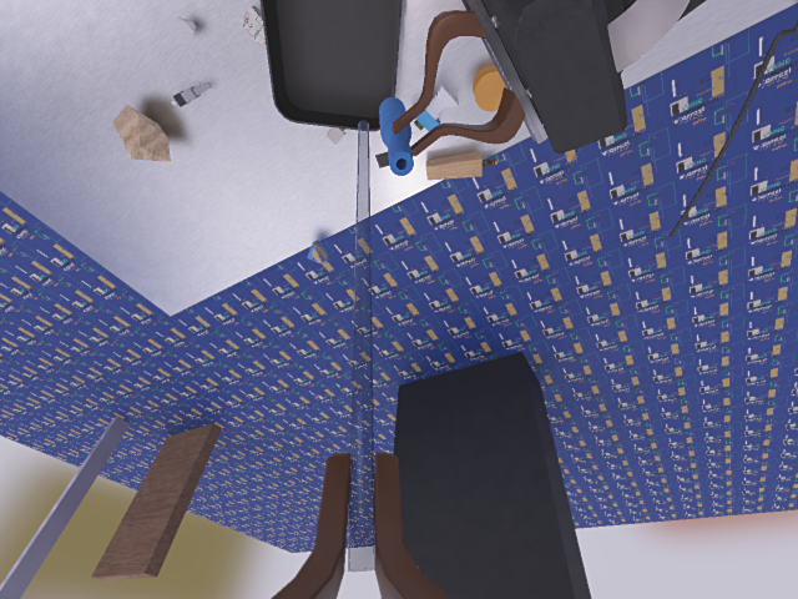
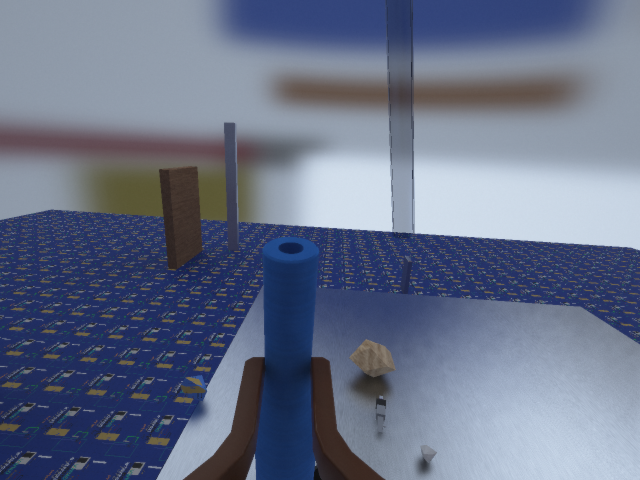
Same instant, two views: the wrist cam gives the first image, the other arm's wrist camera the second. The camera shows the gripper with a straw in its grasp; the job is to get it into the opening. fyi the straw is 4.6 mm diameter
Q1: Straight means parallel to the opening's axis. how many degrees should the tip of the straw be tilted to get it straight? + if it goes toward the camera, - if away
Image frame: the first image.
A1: -11.7°
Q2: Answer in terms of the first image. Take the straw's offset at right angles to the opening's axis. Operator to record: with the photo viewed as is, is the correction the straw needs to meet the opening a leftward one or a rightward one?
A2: Rightward
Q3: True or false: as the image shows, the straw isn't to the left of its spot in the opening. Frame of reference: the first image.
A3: False
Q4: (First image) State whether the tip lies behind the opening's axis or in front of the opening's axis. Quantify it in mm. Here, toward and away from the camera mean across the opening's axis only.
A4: 18.3 mm in front
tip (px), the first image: (363, 125)
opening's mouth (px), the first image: (401, 164)
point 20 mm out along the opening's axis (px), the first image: (404, 180)
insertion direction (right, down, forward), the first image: [-0.05, -0.62, 0.79]
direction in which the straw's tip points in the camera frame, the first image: [-0.06, -0.76, 0.64]
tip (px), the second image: (403, 235)
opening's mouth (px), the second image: (291, 247)
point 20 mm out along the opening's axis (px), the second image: (293, 147)
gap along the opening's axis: 2.6 mm
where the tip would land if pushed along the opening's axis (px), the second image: (401, 246)
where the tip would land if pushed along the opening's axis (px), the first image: (363, 124)
